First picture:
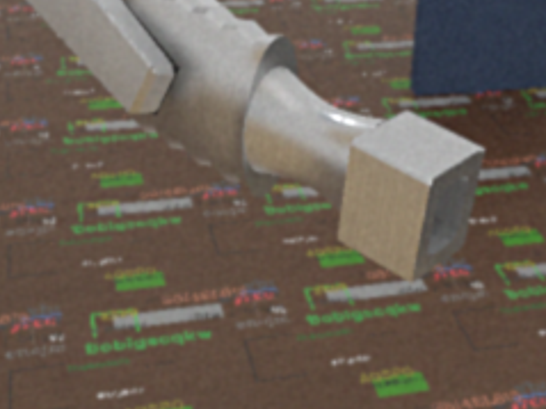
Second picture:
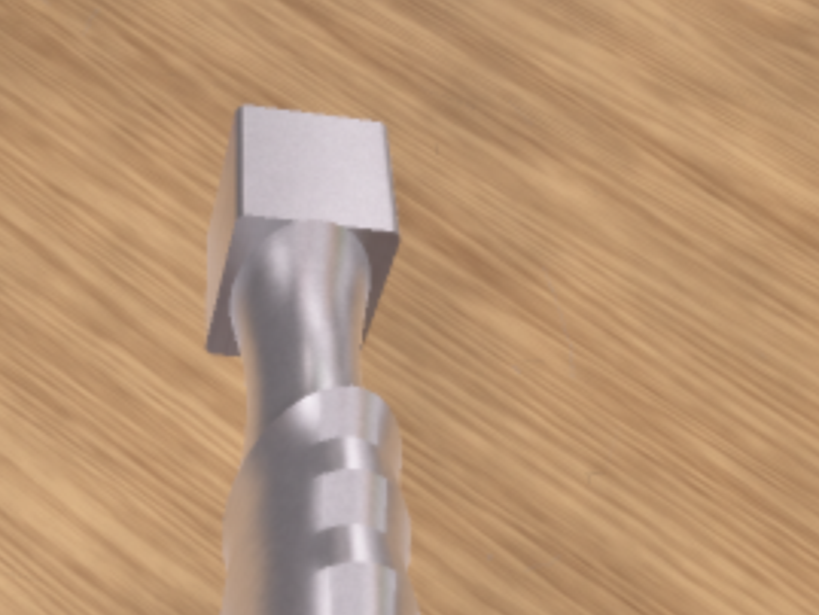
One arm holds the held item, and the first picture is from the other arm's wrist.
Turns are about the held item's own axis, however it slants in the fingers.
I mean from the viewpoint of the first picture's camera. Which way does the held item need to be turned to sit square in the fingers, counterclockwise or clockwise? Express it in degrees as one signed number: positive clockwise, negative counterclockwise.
+12
